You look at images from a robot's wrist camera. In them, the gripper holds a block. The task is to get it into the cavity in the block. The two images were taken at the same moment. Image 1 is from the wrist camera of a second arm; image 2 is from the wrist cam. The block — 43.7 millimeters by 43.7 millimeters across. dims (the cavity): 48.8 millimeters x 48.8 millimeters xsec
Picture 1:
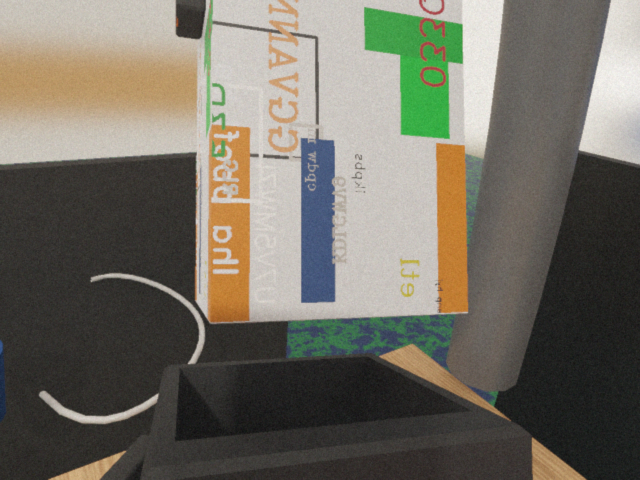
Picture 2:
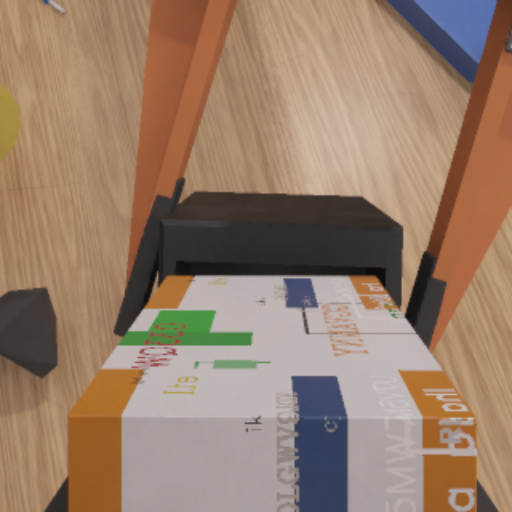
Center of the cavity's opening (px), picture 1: [300, 385]
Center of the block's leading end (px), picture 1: [311, 306]
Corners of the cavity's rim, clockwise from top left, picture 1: [179, 367], [367, 356], [472, 410], [174, 441]
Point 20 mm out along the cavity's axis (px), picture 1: [300, 289]
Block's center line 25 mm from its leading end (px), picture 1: [311, 184]
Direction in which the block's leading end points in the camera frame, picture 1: [0.00, 1.00, -0.05]
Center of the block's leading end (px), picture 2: [271, 379]
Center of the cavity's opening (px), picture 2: [277, 369]
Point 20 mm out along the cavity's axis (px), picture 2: [278, 400]
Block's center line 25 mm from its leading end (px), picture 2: [271, 426]
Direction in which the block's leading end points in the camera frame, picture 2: [0.02, 0.00, 1.00]
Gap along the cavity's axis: 16.6 mm
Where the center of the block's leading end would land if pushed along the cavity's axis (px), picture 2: [271, 356]
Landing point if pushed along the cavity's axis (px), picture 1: [311, 389]

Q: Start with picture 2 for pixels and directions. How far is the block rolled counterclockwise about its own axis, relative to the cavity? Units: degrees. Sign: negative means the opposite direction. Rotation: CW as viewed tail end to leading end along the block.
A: 2

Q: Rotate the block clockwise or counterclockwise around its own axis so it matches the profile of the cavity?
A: Clockwise

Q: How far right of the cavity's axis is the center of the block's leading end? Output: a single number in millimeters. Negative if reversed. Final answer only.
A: -1.4

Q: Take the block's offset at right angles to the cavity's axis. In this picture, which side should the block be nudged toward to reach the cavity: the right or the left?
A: It should be nudged toward the right.

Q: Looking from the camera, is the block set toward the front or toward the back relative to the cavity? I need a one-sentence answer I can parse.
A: It is set toward the front.

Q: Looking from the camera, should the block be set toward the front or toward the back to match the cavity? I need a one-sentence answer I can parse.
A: It should be set toward the back.

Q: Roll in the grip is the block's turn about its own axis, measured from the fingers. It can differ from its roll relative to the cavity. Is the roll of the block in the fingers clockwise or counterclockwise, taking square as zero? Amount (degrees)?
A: 0°

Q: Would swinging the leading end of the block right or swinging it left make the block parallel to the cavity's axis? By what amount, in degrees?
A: 0°

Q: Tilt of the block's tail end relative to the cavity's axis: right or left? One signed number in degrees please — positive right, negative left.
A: 0

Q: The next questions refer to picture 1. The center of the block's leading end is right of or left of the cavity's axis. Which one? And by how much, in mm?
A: 2.2 mm right
